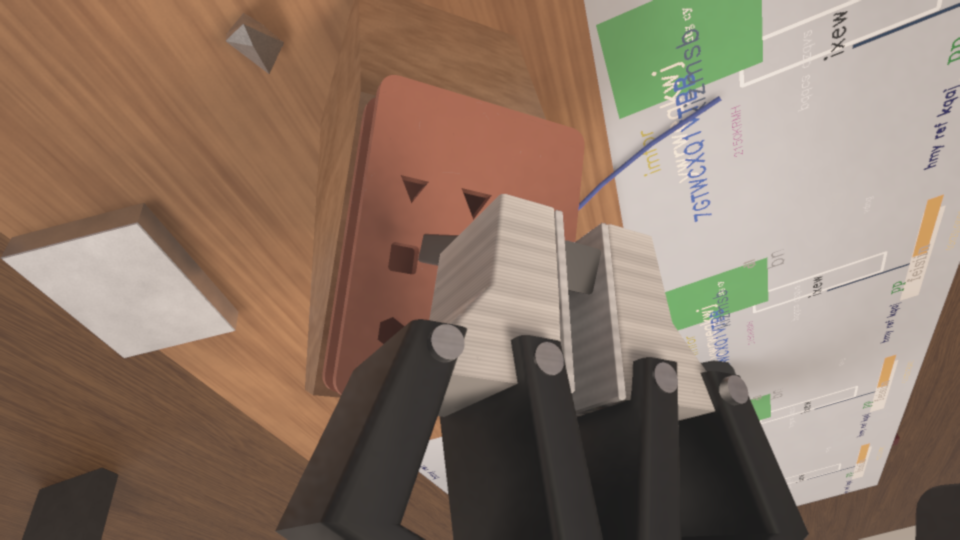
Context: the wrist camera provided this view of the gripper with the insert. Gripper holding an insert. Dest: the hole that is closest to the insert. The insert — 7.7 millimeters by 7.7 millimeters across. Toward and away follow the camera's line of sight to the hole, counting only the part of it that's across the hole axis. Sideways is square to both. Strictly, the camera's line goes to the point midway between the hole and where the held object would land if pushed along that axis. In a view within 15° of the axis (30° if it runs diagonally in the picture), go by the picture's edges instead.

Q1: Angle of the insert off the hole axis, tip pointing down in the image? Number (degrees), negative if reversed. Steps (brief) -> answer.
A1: Tip at (434, 250)
50 mm back along its center line: (525, 261)
If it were straight, that would be at (521, 217)
The difference has a component of 42.1 px down in the image
At about 5.29 px/mm, that's 42.1 / 5.29 = 8.0 mm
Its rear end leans asin(8.0 / 50) = 9° that way, so its tip points up in the image
Final answer: -9

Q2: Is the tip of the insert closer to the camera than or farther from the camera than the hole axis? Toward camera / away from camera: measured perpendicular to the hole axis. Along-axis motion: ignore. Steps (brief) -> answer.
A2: Tip at (434, 250), hole at (403, 258)
Gap along the axis ≈ 20.9 mm
Pushed straight in, it lands at (410, 259)
Its miss has a component of 6.4 px farther from the camera
Scale that way ≈ 3.24 px/mm
Offset = 6.4 / 3.24 = 2.0 mm
Final answer: Farther
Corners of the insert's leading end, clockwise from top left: (423, 232), (450, 239), (444, 267), (417, 261)
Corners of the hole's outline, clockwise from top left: (391, 241), (419, 246), (415, 275), (387, 270)
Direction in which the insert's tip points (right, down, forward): [-0.41, -0.07, 0.91]
